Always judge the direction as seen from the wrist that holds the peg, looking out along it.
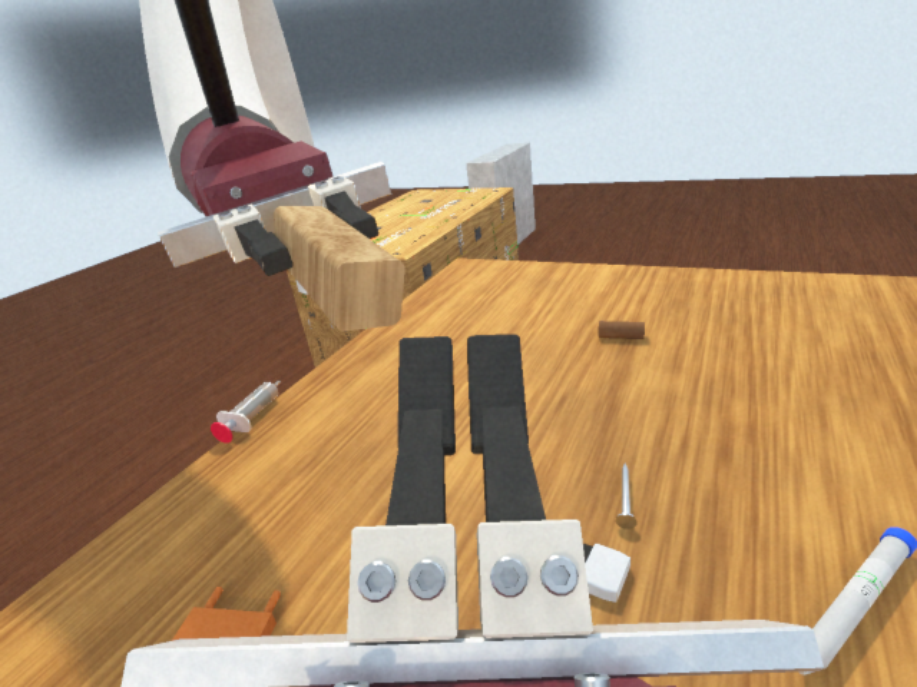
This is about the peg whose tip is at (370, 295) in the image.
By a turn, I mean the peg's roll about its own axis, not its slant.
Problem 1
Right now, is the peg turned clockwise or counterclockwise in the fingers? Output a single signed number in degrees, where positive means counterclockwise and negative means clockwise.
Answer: 18
